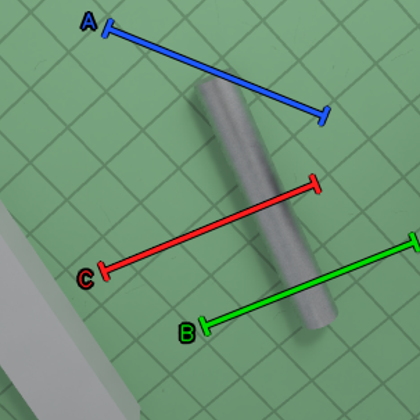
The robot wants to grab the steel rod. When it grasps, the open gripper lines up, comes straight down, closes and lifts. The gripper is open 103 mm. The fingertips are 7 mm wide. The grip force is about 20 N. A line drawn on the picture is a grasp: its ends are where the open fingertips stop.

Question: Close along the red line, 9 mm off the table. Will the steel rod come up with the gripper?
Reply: Yes
